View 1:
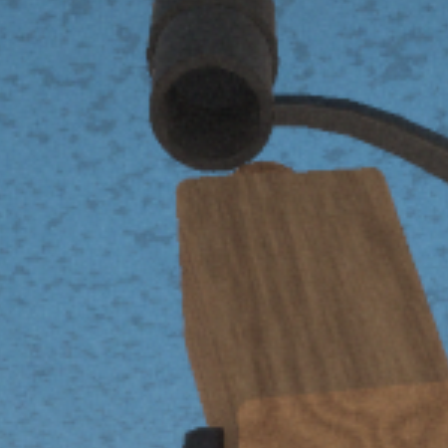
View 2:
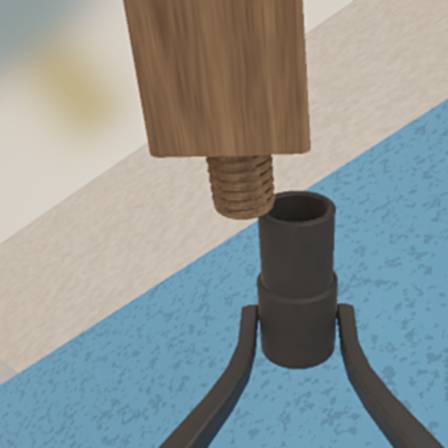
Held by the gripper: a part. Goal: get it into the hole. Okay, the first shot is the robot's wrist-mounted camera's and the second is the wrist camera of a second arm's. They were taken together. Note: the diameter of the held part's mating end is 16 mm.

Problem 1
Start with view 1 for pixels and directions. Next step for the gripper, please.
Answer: Tilt the part's tail end 7 deg to the left, pivoting on its leading end. Shift the part 8.5 mm to the left and 13.0 mm toward the viewer. Then push it straight in.
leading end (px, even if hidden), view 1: [261, 199]
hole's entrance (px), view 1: [211, 116]
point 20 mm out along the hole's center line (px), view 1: [210, 169]
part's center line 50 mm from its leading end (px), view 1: [312, 366]
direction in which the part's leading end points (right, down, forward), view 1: [-0.22, -0.66, 0.72]
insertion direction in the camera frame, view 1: [-0.09, -0.66, 0.75]
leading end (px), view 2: [244, 203]
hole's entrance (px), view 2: [296, 206]
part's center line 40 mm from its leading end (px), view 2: [225, 31]
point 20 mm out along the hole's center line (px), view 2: [295, 132]
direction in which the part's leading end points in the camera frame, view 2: [0.02, 0.70, 0.71]
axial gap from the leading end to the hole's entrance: 5.1 mm
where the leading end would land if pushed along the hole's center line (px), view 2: [245, 221]
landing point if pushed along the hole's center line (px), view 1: [261, 185]
